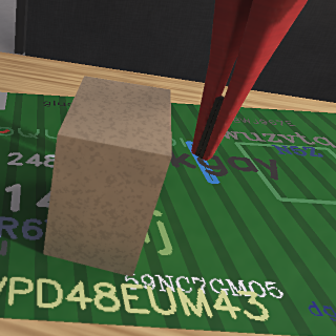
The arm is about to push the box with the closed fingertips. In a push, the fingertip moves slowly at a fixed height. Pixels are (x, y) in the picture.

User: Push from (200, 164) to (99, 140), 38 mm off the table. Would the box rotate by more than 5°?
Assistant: Yes
